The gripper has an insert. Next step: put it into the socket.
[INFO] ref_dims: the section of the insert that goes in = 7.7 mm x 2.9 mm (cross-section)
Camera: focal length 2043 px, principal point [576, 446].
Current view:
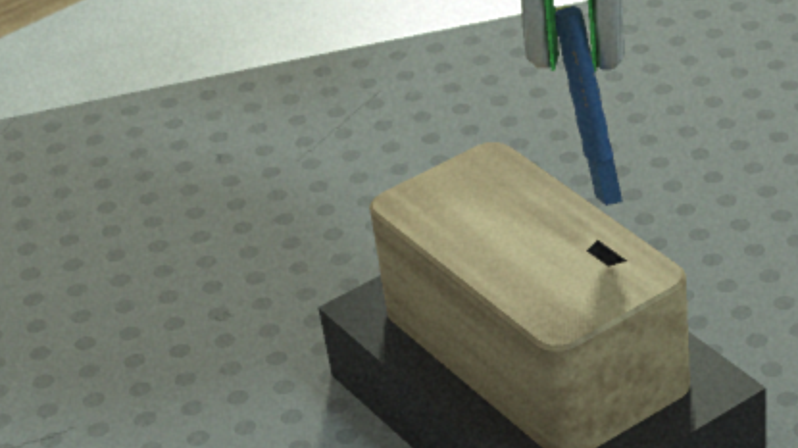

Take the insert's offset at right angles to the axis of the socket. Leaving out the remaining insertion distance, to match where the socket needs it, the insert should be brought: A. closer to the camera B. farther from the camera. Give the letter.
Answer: A
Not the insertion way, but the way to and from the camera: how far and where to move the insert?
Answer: 3.8 mm closer to the camera
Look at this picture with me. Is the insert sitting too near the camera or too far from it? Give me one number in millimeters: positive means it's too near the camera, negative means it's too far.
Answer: -3.8 mm
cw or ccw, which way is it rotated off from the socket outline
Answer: cw
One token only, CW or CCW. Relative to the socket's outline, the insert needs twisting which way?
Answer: CCW
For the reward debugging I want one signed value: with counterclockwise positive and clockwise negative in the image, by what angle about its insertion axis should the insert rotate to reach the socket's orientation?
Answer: 17.5°
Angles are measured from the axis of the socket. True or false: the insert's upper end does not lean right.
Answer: true
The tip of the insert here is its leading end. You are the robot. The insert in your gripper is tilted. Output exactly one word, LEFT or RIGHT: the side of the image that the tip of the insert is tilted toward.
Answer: RIGHT
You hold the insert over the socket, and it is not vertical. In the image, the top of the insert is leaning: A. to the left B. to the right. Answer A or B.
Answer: A
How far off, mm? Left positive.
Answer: -1.3 mm
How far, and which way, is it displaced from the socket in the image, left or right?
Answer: 1.3 mm right
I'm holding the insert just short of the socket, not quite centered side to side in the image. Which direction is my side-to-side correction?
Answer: Leftward.
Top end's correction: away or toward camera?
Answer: toward
